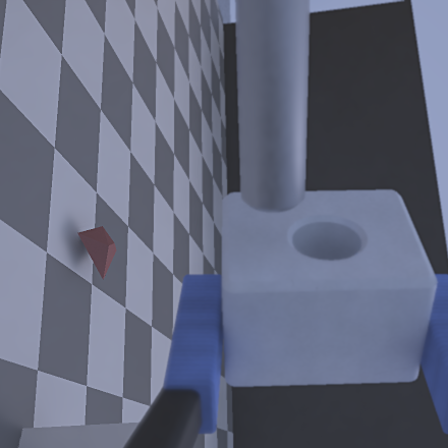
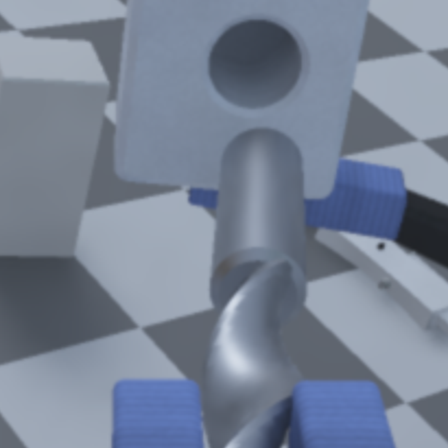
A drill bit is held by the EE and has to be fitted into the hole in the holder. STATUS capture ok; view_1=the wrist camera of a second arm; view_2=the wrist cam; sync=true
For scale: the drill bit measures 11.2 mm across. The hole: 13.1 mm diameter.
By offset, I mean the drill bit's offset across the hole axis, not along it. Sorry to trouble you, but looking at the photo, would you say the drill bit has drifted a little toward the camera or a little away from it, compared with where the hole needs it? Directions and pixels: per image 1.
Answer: toward
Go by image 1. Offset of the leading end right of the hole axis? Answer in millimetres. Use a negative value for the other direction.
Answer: -10
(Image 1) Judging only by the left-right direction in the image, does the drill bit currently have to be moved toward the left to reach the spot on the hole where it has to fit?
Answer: No
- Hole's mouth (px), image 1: [327, 236]
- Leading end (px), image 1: [273, 200]
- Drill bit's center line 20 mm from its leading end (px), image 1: [272, 89]
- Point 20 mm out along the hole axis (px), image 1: [334, 139]
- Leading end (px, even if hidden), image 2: [261, 162]
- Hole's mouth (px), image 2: [255, 67]
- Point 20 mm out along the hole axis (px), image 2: [268, 120]
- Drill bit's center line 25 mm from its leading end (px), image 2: [259, 244]
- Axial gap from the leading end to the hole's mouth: 9 mm
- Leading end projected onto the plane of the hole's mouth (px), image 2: [256, 137]
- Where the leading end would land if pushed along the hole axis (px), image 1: [272, 242]
